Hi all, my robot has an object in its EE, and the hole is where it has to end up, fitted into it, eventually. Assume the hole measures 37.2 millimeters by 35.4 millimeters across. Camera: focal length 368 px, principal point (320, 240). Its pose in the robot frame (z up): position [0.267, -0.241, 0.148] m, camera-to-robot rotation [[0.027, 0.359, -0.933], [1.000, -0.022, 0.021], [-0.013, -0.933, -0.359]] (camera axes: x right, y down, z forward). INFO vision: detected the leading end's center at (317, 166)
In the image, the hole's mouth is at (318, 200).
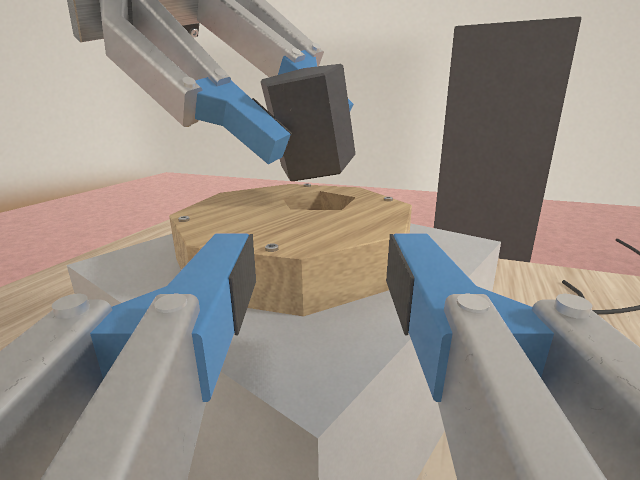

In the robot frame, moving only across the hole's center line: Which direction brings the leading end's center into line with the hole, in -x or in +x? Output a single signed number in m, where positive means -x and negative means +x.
0.000

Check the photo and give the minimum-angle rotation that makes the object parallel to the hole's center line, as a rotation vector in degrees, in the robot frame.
[-10, -9, 0]

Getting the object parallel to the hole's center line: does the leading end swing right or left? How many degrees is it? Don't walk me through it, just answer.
10 deg left

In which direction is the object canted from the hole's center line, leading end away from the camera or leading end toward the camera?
away

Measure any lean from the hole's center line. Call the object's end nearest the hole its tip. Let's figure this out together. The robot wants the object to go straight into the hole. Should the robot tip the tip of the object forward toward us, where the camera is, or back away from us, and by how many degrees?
Forward toward us, 9 degrees.

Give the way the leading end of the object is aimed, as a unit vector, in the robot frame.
[-0.16, 0.17, -0.97]

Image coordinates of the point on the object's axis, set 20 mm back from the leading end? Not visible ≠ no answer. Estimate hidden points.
(309, 123)

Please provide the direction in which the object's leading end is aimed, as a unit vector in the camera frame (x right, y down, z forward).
[0.18, 0.85, 0.50]

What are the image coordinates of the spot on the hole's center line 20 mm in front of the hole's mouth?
(317, 158)

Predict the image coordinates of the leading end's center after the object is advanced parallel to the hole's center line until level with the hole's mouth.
(318, 200)

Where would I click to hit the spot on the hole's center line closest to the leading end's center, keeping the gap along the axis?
(317, 166)
